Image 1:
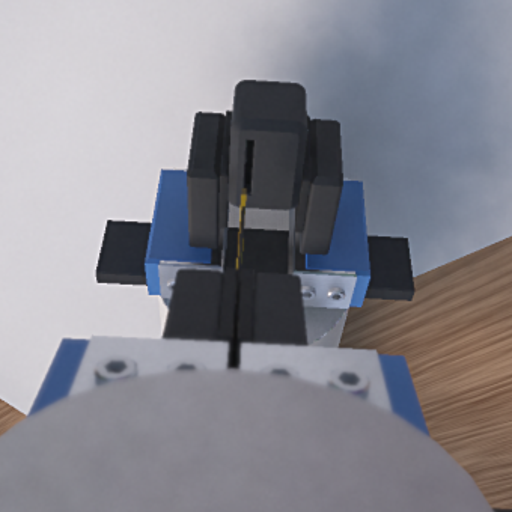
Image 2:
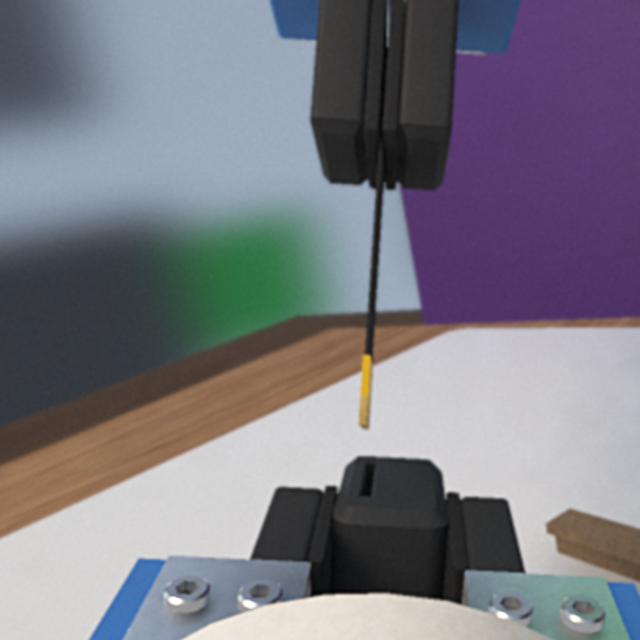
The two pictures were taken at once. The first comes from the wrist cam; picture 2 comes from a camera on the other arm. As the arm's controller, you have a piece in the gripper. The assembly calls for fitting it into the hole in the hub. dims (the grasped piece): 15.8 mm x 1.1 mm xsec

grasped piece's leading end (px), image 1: (242, 220)
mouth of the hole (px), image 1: (249, 168)
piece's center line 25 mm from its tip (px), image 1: (239, 273)
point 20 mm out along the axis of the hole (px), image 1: (245, 228)
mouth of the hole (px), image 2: (368, 477)
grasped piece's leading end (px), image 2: (364, 427)
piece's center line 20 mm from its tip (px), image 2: (372, 300)
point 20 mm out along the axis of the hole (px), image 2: (374, 359)
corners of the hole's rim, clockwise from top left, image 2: (366, 460), (376, 461), (371, 496), (360, 495)
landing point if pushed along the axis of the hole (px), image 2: (361, 491)
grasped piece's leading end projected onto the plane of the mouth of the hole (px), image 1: (244, 189)

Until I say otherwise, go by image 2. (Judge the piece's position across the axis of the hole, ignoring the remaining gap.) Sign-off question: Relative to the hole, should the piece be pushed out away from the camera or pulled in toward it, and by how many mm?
Out away from the camera, 6.6 mm

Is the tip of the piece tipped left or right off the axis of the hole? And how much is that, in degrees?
1.0° left

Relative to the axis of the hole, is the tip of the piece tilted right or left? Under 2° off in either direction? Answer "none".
none

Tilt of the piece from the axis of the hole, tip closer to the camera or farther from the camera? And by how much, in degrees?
19.3° closer

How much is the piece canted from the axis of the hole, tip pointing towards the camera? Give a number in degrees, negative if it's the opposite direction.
+19.3

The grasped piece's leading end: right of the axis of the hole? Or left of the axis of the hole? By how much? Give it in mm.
1.1 mm left
